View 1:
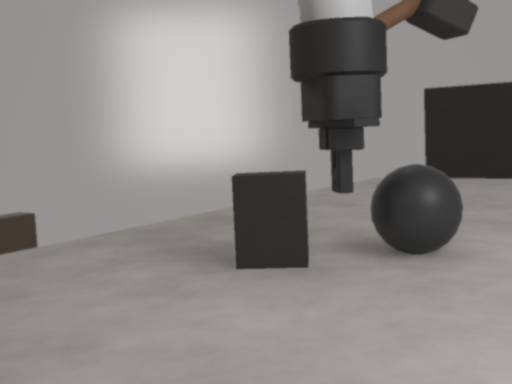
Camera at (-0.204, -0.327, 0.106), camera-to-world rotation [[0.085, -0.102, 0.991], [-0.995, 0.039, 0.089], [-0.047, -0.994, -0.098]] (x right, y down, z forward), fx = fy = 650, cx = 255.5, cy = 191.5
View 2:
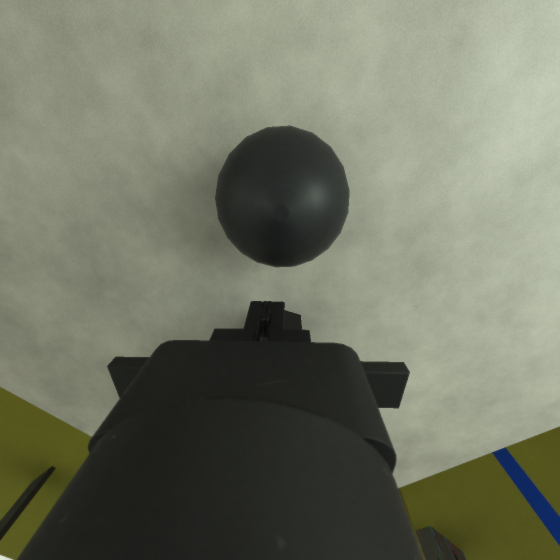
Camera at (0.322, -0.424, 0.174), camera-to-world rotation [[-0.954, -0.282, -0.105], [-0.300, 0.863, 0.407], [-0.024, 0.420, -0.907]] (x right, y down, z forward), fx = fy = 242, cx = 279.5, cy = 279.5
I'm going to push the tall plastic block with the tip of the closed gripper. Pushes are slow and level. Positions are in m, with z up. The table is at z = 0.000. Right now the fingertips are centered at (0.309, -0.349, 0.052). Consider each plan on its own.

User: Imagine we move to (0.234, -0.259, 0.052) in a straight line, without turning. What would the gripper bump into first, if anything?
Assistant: The tall plastic block

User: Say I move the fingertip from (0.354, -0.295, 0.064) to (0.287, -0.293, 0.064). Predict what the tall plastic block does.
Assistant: It starts to tip over.

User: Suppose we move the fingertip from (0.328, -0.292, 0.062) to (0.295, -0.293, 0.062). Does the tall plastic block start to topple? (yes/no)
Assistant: yes

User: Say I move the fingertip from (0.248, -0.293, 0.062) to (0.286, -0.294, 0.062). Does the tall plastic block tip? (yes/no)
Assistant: yes

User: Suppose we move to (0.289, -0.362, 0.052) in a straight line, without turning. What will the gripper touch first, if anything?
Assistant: Nothing

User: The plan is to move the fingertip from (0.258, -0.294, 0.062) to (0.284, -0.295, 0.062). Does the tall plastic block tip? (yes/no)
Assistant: yes

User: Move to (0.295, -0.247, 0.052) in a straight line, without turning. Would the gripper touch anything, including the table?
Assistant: Yes.

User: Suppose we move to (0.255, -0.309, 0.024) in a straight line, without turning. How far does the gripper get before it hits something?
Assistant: About 0.027 m
